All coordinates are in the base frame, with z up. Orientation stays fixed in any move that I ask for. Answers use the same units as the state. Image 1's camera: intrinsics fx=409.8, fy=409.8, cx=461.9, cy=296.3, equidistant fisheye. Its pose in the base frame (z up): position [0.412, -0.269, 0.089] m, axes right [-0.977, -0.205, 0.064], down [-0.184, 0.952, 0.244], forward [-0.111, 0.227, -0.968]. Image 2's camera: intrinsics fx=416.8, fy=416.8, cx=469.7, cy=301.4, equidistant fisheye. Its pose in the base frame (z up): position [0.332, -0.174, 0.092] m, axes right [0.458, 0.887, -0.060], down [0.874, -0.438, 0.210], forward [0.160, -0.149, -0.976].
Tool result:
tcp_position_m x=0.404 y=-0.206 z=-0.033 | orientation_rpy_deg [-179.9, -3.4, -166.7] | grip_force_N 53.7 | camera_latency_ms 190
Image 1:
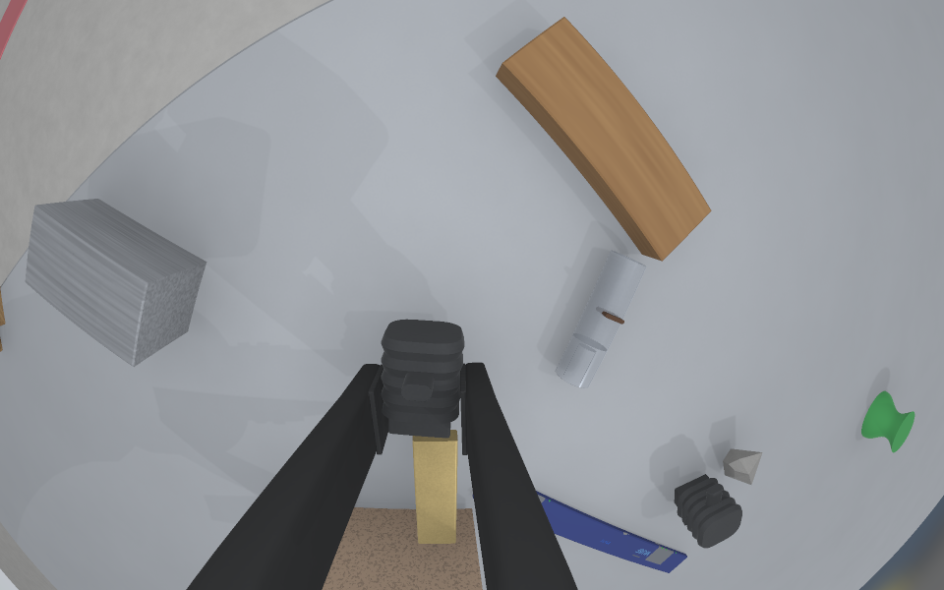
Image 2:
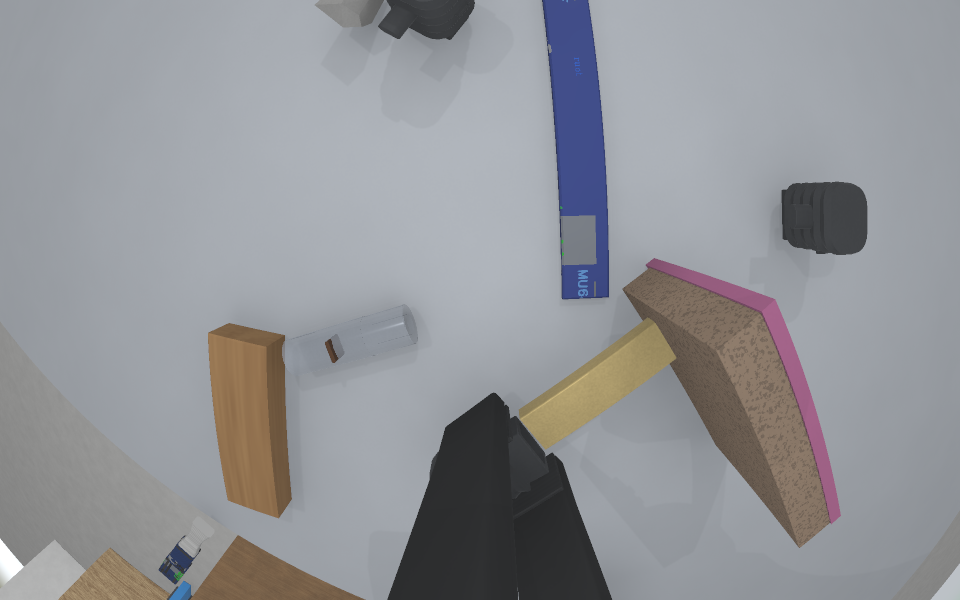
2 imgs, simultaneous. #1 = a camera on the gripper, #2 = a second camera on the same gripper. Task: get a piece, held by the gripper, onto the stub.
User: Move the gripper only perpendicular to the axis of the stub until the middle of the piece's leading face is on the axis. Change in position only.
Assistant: x=-0.005 y=-0.001 z=0.000
